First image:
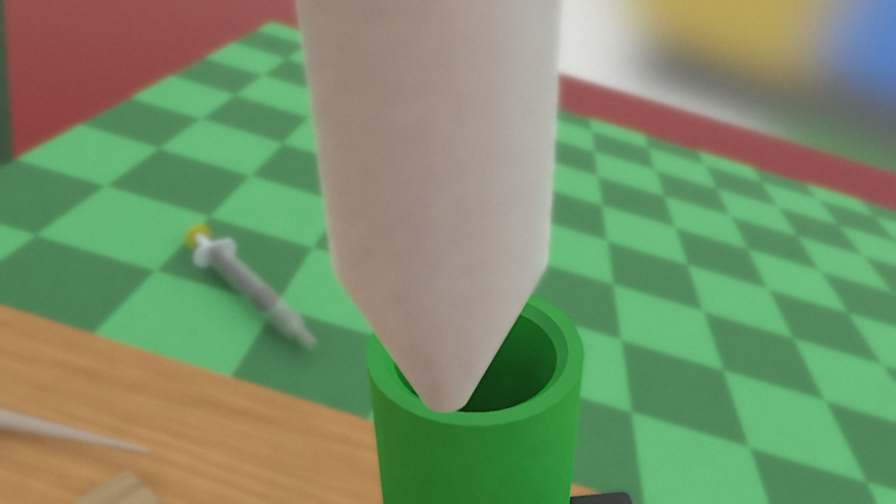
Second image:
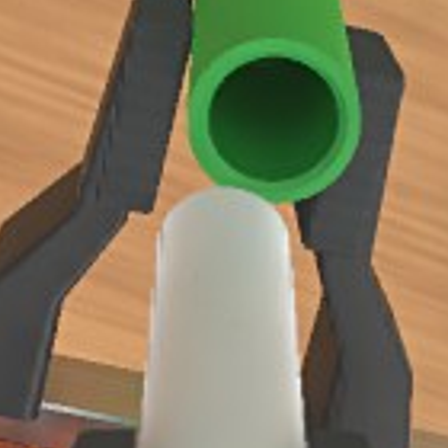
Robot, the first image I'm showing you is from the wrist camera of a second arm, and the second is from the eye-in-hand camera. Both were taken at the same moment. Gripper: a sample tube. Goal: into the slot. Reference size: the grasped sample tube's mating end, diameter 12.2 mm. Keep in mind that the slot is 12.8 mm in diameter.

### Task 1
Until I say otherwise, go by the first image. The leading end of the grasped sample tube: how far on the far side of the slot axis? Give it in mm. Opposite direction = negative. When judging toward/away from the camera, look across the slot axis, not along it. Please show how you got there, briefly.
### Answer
The first image: tip at [445, 395], slot at [474, 345]
The second image: tip at [223, 204], slot at [273, 122]
Let g be the gap along the axis, d the offset away from the first image's camera, and s the offset to the right in the first image
s ≈ -2.1 mm
In the first image it looks -3.2 mm out along the axis: 0.77 g + 0.64 d + 0.02 s = -3.2
In the second image it looks 7.5 mm out along the axis: 0.34 g - 0.87 d + 0.37 s = 7.5
Solving: g = 2.9 mm, d = -8.4 mm
Answer: -8.4
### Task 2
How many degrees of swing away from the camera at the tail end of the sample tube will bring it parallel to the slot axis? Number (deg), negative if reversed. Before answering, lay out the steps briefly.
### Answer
If it were straight, the sample tube would be seen about 46° from end-on
It's seen about 47° from end-on
Its tail end leans 47 - 46 = 1° away from the camera, so its tip points toward the camera
Answer: -1
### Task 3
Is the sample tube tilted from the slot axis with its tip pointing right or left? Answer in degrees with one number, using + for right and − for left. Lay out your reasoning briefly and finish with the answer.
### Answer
Tip at [445, 395]
20 mm back along its center line: [434, 98]
If it were straight, that would be at [434, 99]
The difference has a component of 0.7 px left
At about 19.96 px/mm, that's 0.7 / 19.96 = 0.0 mm
Its tail end leans asin(0.0 / 20) = 0° that way
Answer: 0
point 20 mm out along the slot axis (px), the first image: [473, 96]
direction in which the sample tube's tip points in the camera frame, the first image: [0.03, 0.85, 0.52]
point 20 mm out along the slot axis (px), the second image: [278, 201]
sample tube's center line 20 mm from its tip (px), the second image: [223, 290]
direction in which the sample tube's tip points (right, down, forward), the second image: [0.01, -0.47, 0.88]
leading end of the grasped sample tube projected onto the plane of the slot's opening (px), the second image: [224, 193]
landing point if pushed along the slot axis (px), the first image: [446, 426]
